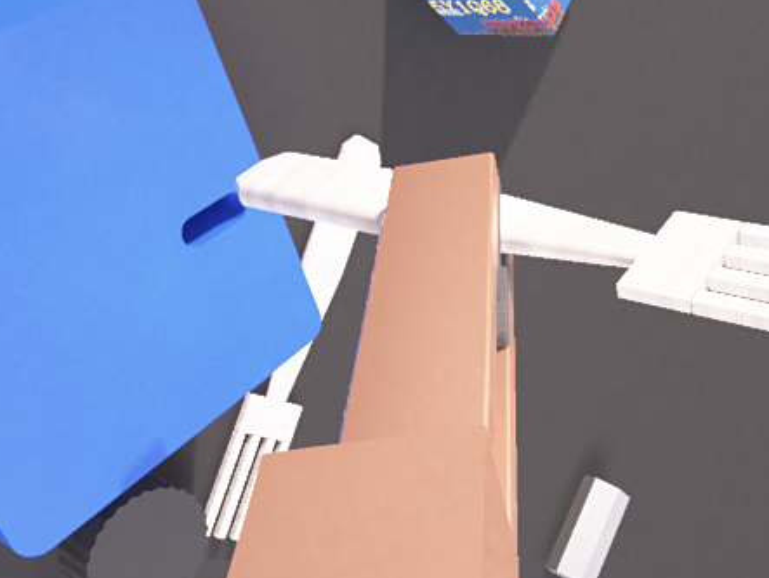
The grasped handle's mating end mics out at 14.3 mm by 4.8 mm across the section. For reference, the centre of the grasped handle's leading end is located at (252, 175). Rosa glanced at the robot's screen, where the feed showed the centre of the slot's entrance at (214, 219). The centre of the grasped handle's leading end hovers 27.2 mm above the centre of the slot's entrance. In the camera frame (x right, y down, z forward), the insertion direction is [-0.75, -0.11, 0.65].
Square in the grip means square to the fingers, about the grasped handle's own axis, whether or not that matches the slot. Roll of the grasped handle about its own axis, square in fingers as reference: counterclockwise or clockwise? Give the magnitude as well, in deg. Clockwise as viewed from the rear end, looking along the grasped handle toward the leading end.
0°

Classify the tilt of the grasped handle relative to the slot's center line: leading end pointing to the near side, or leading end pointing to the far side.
Near side

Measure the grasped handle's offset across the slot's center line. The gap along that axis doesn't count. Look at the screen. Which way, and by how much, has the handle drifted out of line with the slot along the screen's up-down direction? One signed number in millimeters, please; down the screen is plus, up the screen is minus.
-9.5 mm

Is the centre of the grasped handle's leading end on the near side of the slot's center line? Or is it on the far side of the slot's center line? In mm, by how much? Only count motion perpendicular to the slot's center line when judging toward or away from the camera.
Near side, 12.5 mm

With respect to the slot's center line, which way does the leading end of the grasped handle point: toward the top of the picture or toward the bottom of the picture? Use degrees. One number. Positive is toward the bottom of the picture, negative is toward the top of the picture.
-1
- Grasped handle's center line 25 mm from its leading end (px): (359, 196)
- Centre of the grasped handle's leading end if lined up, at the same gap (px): (297, 238)
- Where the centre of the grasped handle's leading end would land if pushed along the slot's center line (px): (170, 162)
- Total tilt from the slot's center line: 8°
